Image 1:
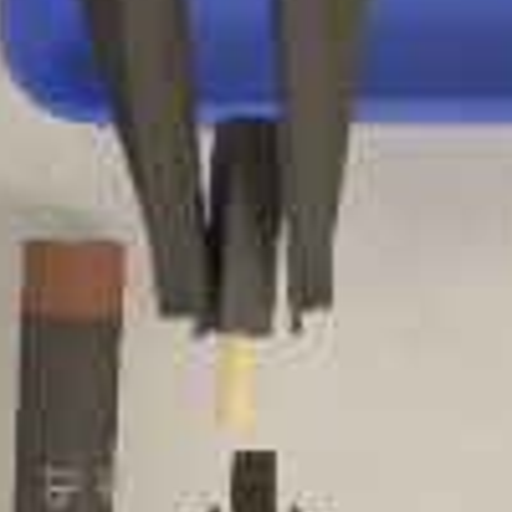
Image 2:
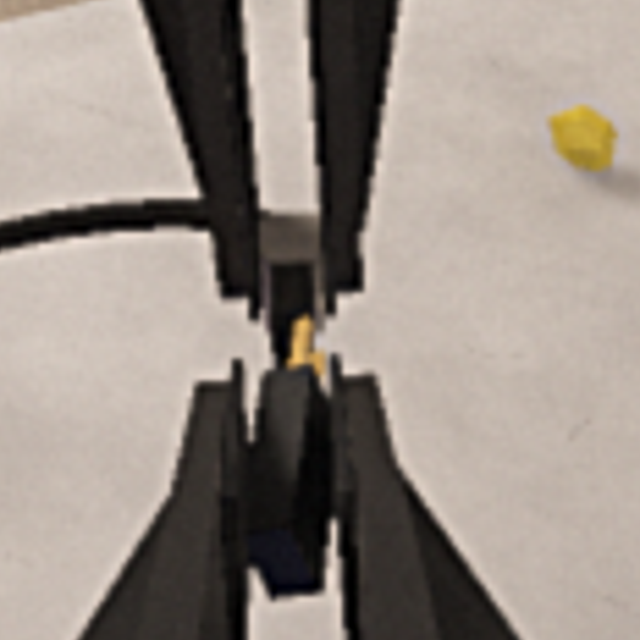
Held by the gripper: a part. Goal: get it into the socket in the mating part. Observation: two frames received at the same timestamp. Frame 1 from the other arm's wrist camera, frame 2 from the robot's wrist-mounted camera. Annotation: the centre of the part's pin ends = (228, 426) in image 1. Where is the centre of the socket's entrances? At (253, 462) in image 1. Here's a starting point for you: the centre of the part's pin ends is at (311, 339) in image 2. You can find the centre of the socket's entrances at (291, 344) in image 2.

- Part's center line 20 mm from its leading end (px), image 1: (240, 254)
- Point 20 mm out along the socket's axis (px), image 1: (247, 296)
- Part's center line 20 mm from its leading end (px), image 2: (294, 458)
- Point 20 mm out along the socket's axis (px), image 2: (290, 439)
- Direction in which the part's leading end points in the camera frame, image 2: [0.10, -0.73, 0.68]
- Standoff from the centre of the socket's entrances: 5.5 mm
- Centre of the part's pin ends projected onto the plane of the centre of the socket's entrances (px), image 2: (311, 315)
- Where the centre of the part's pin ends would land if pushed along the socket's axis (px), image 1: (230, 471)
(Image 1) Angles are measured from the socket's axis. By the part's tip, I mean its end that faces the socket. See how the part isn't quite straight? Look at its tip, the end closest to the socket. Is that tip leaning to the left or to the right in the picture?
Left
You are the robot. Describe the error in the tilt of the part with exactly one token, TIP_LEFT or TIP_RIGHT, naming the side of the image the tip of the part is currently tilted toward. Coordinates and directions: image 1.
TIP_LEFT
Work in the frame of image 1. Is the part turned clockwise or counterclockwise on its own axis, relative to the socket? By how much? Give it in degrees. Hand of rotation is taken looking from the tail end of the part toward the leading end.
Can't tell exactly from this view: probably between 10 deg counterclockwise and 39 deg counterclockwise. A closer look or another angle would help.
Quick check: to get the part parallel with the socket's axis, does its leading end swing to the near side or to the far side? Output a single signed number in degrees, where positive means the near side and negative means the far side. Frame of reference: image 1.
-9
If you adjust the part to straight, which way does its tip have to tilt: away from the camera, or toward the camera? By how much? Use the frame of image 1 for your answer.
Away from the camera, 9 degrees
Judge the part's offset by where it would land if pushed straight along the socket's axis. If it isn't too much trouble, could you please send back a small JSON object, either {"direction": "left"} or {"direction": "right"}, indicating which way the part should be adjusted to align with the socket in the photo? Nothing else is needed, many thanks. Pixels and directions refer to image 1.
{"direction": "right"}
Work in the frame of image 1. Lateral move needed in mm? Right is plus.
2.8 mm
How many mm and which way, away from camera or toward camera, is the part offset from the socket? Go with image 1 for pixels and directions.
4.0 mm toward the camera.
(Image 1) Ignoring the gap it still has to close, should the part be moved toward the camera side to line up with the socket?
No
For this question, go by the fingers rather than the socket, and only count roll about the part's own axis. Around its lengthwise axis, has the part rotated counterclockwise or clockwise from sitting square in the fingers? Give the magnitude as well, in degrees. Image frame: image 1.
Can't tell exactly from this view: somewhere between 9 deg counterclockwise and 38 deg counterclockwise. I'd look again from closer, or from another side.
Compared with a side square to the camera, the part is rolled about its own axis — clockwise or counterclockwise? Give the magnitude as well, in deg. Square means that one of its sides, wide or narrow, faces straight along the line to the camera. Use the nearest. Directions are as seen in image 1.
Hard to tell from this view: somewhere between 3 deg counterclockwise and 45 deg counterclockwise. A closer look or another angle would help.
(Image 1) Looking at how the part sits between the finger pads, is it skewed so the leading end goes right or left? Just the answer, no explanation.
Left
